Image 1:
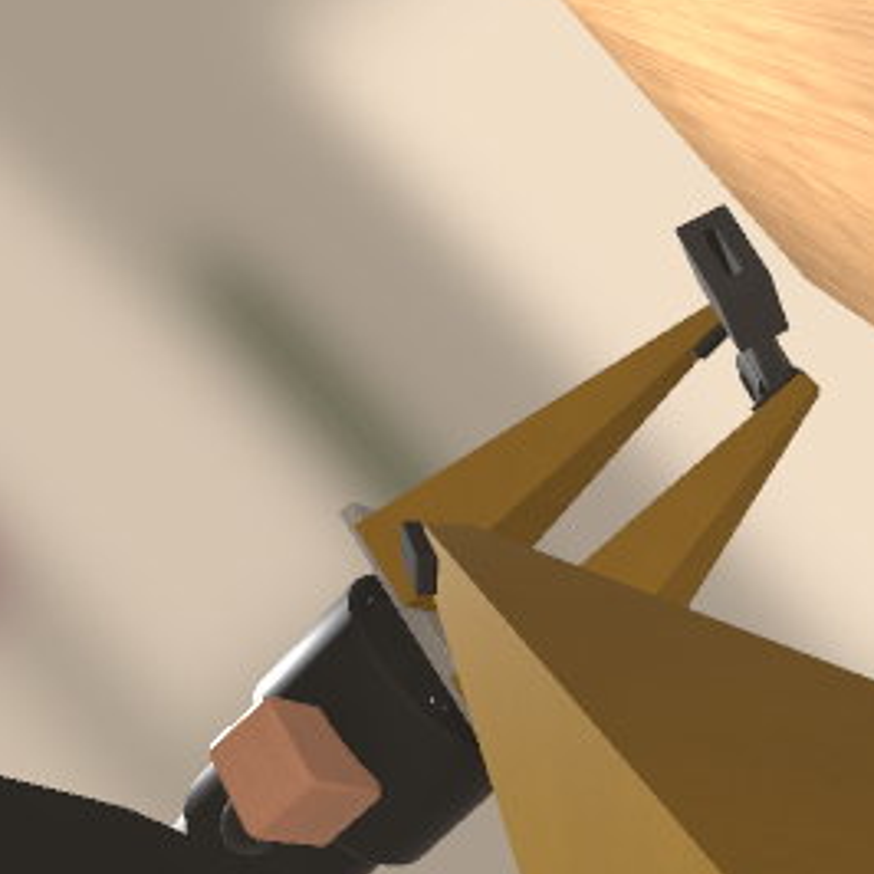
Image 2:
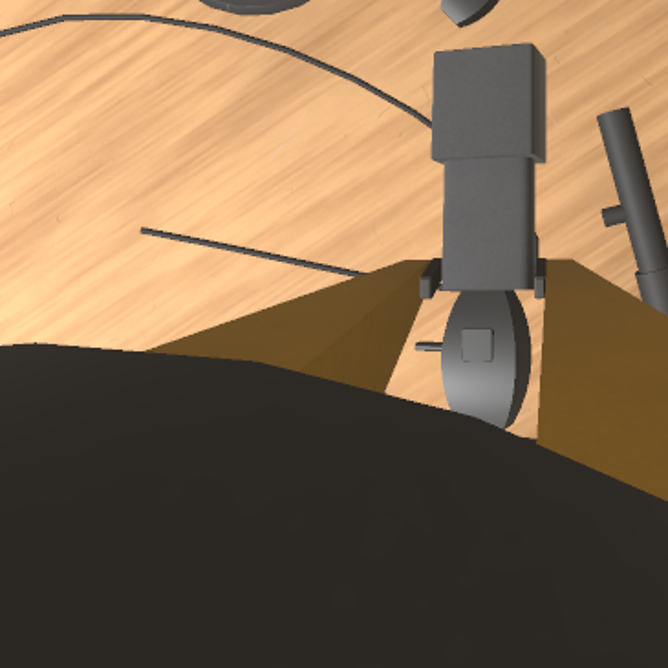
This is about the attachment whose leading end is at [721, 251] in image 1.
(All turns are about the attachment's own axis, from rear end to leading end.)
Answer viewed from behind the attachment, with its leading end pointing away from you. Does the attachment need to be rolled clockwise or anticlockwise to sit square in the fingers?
clockwise
